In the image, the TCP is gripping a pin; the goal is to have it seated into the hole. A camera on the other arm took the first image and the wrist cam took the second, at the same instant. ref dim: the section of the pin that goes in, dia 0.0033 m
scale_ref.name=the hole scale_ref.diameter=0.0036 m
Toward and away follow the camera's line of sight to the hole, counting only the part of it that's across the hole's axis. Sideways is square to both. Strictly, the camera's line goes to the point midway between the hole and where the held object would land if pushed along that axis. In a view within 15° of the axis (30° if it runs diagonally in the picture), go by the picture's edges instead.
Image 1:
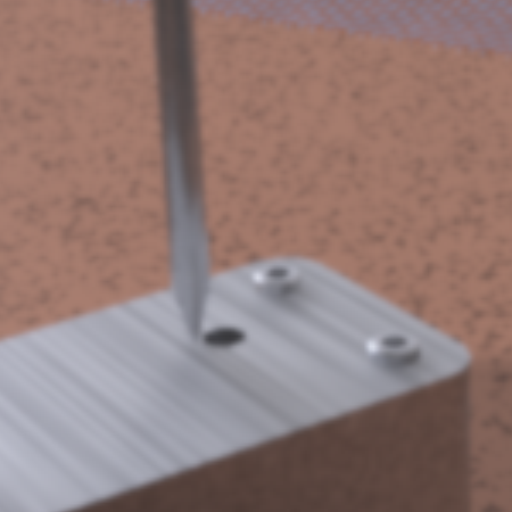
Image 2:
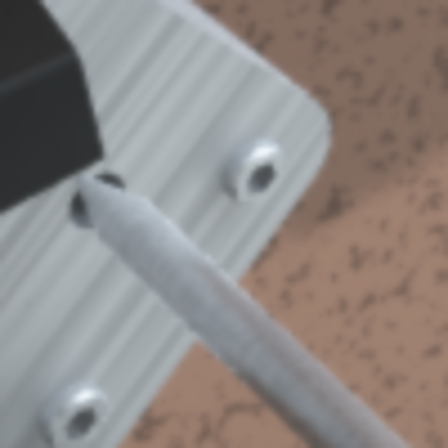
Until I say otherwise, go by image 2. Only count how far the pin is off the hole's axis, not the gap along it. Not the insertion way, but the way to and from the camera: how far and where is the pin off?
2.5 mm too close to the camera
